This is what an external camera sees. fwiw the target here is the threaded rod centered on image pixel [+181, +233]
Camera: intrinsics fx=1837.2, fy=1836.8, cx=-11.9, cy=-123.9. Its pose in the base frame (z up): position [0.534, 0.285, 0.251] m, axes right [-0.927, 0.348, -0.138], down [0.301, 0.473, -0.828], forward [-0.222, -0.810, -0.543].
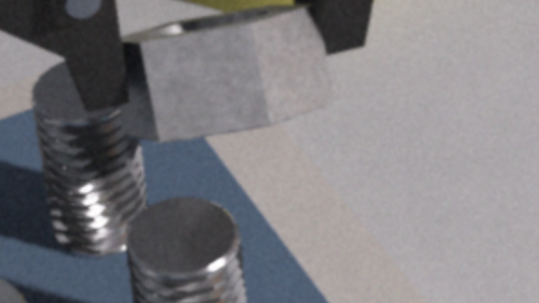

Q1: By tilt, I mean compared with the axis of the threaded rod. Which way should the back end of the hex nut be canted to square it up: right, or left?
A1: It should be canted right.
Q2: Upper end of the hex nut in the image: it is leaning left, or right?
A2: left
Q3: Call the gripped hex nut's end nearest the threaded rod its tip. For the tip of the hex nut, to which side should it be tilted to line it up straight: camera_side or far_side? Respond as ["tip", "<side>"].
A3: ["tip", "far_side"]
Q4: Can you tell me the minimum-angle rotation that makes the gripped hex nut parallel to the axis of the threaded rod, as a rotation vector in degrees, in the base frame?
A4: [-33, 7, 0]
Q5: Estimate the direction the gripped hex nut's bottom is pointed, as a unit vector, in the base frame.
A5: [0.12, 0.55, -0.83]
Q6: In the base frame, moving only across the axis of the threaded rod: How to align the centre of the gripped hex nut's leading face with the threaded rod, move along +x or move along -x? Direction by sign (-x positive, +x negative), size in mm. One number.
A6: -11.2
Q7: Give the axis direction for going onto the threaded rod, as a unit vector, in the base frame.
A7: [0.00, 0.00, -1.00]
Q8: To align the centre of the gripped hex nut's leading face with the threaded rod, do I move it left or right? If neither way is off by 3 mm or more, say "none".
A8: left
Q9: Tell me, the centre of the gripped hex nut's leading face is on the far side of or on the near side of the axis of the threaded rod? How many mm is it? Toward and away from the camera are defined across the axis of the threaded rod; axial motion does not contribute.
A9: 10.5 mm to the far side
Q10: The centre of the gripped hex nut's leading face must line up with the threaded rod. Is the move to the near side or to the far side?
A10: near side
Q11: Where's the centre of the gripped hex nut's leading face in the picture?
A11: [228, 119]
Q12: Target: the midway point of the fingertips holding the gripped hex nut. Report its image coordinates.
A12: [213, 51]
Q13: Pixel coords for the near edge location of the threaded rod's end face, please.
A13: [185, 272]
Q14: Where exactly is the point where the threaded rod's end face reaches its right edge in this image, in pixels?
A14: [235, 229]
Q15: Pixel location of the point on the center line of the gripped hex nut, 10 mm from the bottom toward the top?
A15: [214, 48]
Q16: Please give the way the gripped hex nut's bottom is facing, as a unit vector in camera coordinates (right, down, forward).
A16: [0.19, 0.98, -0.02]
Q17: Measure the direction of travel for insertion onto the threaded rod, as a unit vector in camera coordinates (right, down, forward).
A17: [0.14, 0.83, 0.54]
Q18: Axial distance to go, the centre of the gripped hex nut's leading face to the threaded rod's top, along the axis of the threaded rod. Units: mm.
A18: 10.4 mm
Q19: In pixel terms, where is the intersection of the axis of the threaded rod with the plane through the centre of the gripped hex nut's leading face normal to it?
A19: [175, 177]
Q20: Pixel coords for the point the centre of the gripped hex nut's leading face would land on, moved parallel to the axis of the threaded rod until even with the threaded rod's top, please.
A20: [233, 176]
